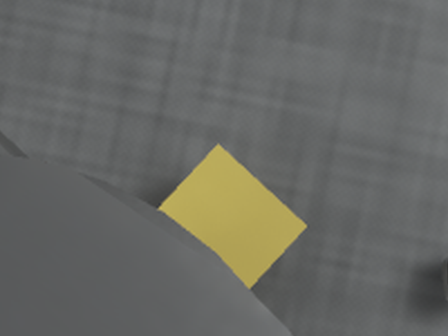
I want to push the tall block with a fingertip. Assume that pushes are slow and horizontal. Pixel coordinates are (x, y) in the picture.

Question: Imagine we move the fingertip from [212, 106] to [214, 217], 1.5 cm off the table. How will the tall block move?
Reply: It slides along with almost no turn.
